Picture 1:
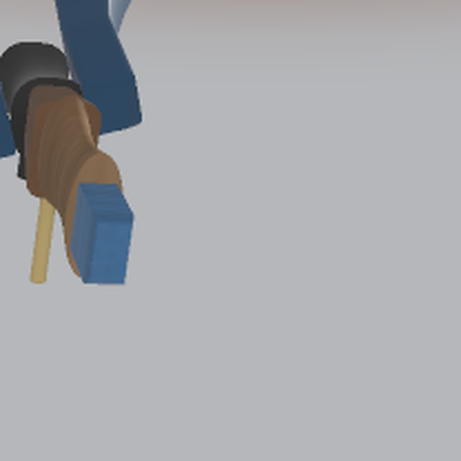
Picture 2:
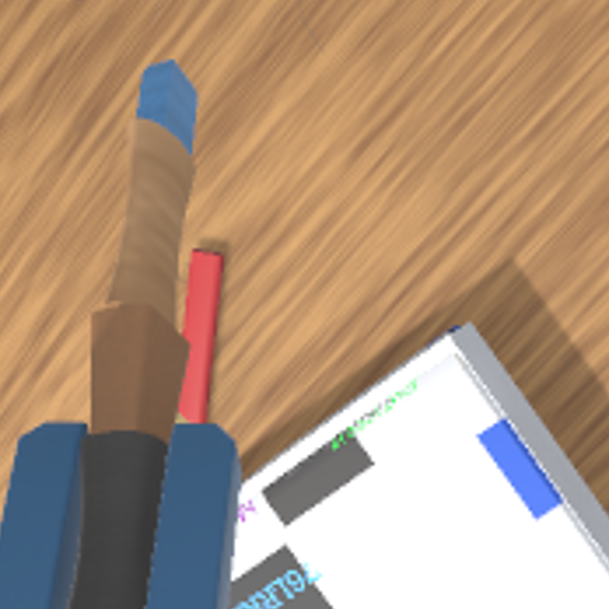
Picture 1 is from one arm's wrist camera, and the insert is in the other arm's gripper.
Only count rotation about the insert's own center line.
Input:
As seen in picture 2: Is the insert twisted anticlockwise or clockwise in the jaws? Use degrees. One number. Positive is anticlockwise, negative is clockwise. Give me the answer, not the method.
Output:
+18
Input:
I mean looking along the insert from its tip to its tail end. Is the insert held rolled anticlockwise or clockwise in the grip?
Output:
Clockwise
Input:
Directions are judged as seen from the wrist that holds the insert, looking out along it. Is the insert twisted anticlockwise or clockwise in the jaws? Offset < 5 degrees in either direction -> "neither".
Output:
Anticlockwise
